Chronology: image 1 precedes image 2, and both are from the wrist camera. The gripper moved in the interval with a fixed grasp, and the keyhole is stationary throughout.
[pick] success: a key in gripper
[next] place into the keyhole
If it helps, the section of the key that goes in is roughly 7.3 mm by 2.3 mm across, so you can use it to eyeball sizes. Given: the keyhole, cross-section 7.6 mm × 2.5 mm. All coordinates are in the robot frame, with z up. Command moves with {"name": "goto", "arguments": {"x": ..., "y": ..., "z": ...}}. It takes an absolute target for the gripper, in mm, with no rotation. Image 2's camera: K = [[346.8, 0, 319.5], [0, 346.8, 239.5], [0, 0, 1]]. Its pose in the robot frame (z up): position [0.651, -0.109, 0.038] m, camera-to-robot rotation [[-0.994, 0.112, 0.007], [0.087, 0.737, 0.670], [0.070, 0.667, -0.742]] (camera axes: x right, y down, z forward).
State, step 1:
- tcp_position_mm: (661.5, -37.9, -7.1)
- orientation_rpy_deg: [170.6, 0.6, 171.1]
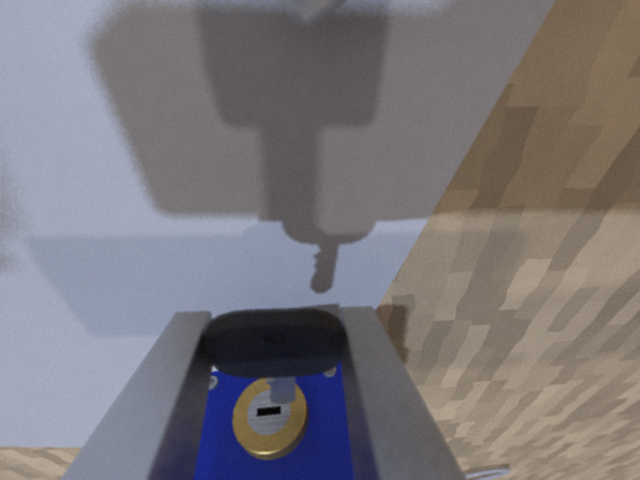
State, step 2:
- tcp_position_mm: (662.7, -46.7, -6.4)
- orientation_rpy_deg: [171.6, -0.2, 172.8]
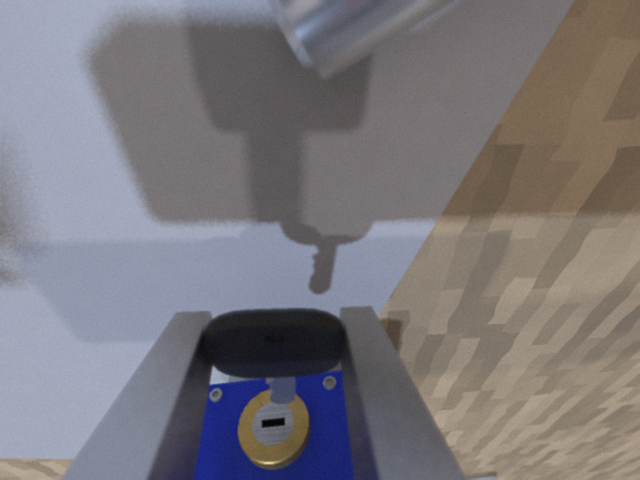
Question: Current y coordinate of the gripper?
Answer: -46.7
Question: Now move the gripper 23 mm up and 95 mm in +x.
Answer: {"name": "goto", "arguments": {"x": 757.7, "y": -46.7, "z": 16.6}}
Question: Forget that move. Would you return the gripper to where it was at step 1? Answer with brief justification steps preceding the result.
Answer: Now at (662.7, -46.7, -6.4)
Move by (-1.2, 8.8, -0.7)
x: 662.7 - 1.2 = 661.5
y: -46.7 + 8.8 = -37.9
z: -6.4 - 0.7 = -7.1
So: {"name": "goto", "arguments": {"x": 661.5, "y": -37.9, "z": -7.1}}
